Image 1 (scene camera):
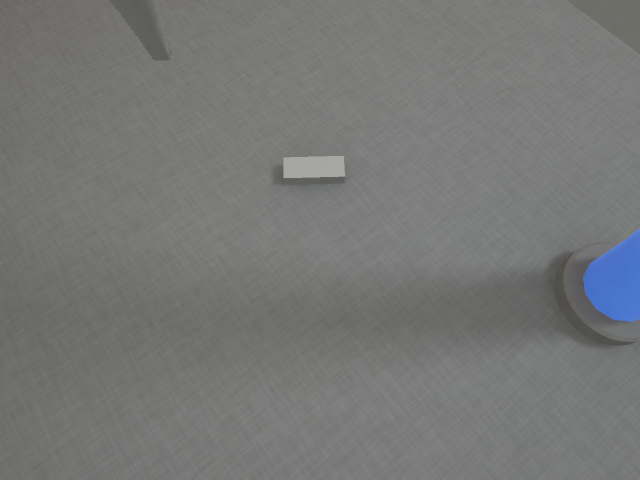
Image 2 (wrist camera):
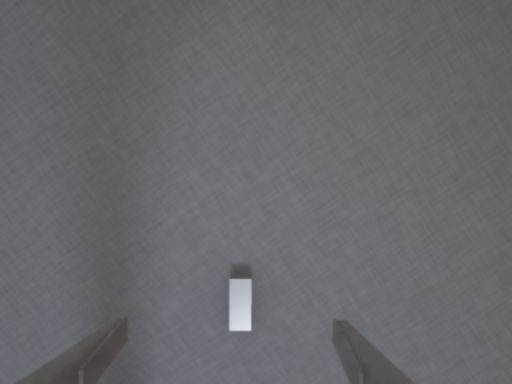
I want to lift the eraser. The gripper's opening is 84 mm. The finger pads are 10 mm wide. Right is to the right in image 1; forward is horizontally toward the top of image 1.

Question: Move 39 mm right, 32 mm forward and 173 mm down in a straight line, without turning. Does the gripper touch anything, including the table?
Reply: No.
